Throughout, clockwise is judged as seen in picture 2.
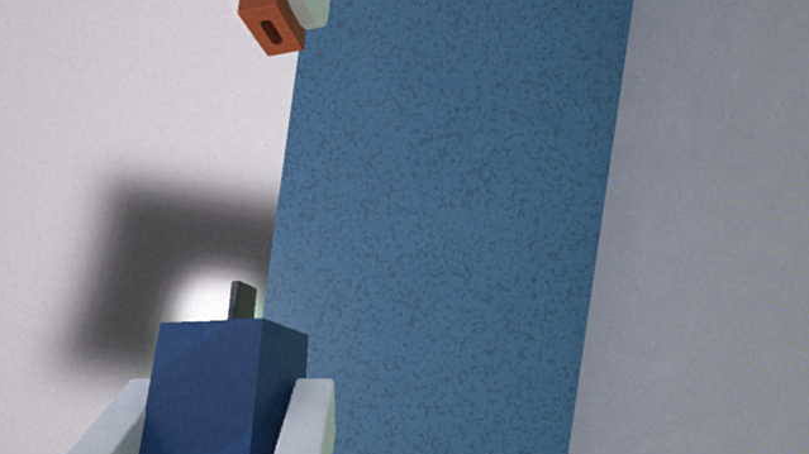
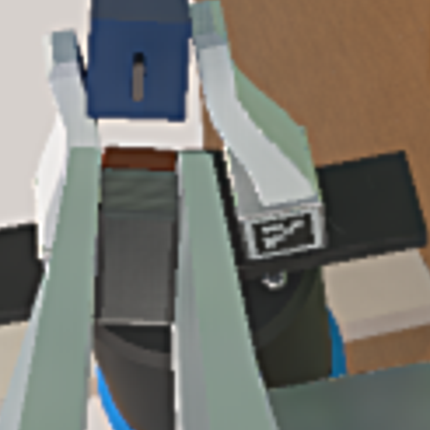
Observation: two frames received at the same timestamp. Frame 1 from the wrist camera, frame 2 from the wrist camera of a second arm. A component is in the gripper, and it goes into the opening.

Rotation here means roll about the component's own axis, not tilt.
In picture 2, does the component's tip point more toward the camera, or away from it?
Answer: Toward

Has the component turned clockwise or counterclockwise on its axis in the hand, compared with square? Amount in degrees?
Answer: Clockwise, 15°

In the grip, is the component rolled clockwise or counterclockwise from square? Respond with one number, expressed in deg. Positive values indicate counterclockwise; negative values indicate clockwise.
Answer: -15
